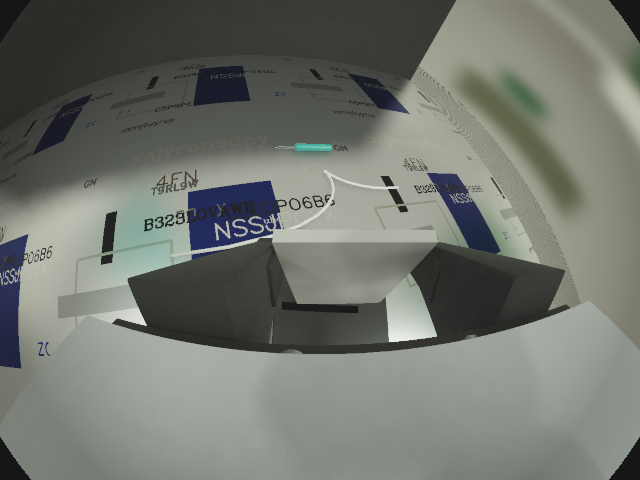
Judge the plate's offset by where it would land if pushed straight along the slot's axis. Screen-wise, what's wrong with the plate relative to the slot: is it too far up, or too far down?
It's too far up on the screen.
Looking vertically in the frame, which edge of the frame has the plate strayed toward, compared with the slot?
The top edge
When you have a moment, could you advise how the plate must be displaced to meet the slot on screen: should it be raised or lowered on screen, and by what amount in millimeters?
Lowered, 3 mm
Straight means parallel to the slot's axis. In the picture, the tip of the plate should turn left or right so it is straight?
left
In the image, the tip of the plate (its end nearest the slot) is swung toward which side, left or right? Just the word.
right
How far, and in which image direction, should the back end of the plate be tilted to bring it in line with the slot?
15° to the right
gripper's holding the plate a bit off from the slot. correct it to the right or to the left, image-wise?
to the left
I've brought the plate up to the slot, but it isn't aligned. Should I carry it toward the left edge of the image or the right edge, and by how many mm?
The left edge, 8 mm
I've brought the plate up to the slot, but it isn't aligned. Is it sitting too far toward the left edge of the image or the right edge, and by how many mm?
The right edge, 8 mm
